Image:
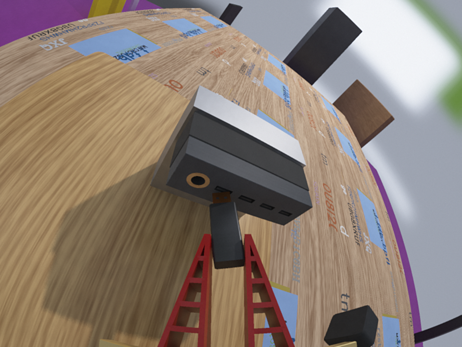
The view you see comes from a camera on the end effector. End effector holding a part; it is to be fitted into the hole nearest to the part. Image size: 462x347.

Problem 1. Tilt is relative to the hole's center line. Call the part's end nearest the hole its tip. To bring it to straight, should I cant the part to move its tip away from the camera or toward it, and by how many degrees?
Tip toward the camera, 10°
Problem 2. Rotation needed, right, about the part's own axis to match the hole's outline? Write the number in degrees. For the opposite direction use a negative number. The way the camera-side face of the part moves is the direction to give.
+32
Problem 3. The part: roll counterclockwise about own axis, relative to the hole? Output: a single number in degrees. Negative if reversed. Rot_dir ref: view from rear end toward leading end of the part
+32
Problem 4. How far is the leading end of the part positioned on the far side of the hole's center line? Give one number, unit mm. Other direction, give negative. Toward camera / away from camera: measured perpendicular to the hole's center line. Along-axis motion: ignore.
+3.1
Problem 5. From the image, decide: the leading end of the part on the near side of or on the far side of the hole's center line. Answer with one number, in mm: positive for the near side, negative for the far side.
-3.1
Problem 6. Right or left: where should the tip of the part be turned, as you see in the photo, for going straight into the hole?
right
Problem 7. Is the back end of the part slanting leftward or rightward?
It slants rightward.
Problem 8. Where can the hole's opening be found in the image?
(223, 190)
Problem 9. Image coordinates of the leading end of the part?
(221, 194)
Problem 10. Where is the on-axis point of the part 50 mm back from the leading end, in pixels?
(228, 258)
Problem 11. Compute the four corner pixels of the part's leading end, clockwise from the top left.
(212, 192), (229, 191), (229, 196), (212, 197)
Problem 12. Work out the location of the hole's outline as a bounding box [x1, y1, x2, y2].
[213, 185, 233, 195]
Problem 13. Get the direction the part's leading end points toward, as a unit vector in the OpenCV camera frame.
[-0.12, -0.61, 0.78]
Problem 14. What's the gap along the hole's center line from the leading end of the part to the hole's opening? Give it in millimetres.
1.2 mm
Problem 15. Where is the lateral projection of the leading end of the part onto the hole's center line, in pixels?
(223, 191)
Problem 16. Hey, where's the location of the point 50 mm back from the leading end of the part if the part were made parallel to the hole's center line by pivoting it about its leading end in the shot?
(218, 264)
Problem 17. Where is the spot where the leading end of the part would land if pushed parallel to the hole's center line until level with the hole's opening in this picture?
(221, 193)
